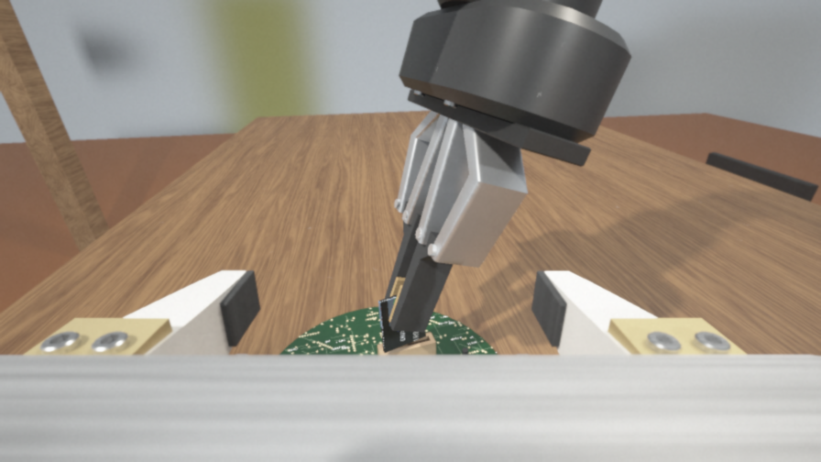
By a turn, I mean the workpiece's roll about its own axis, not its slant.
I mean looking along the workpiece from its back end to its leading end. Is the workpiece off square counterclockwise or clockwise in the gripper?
Counterclockwise
